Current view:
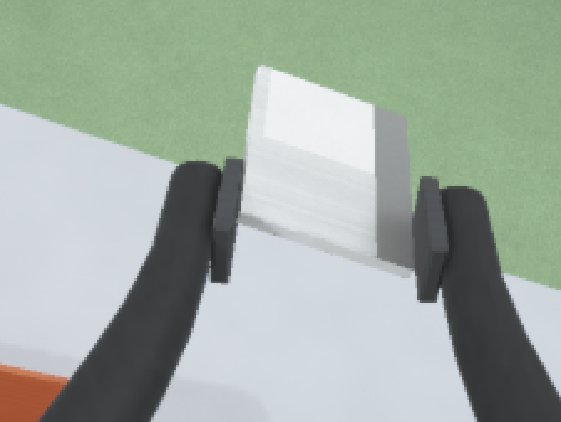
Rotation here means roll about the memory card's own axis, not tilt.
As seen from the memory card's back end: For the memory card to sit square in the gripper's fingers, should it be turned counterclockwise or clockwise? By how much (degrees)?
Counterclockwise, 17°
